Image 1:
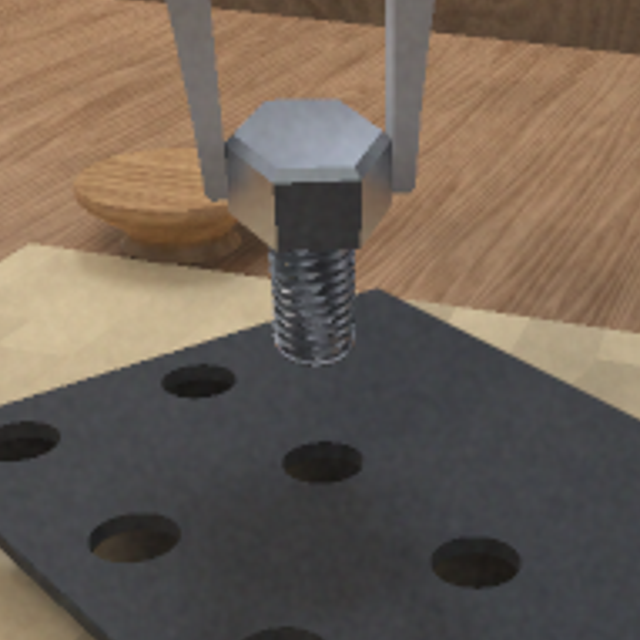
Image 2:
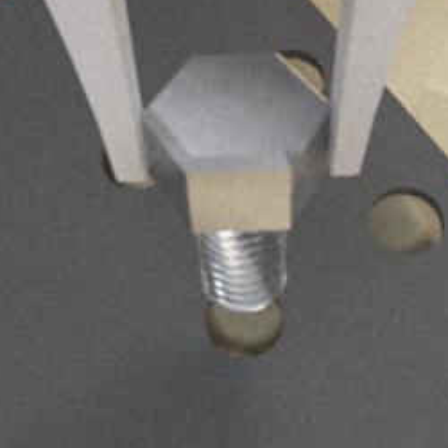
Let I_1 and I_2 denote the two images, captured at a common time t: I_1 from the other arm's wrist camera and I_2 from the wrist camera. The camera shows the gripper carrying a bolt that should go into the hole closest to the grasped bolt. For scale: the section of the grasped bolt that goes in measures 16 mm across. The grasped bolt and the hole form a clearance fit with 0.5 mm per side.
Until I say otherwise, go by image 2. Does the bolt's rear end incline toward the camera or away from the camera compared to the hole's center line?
away
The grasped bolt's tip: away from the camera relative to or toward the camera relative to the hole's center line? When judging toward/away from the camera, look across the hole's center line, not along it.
toward
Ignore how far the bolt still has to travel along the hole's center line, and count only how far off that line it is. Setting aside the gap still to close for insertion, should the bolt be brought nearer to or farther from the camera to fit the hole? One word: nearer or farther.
farther
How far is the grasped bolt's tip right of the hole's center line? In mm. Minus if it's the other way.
0.1
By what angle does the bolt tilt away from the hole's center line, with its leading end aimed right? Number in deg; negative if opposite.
1
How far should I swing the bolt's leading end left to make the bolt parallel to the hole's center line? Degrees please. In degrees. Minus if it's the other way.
1
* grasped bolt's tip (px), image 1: [314, 342]
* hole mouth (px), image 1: [323, 462]
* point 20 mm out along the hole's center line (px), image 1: [317, 373]
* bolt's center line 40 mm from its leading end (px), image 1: [309, 154]
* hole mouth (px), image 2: [244, 319]
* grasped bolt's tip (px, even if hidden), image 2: [243, 278]
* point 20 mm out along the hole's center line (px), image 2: [243, 283]
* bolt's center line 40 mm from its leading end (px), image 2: [236, 121]
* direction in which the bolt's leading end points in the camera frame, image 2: [0.01, 0.67, 0.74]
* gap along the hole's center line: 25.9 mm
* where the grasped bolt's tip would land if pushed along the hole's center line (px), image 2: [245, 325]
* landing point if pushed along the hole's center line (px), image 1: [322, 458]
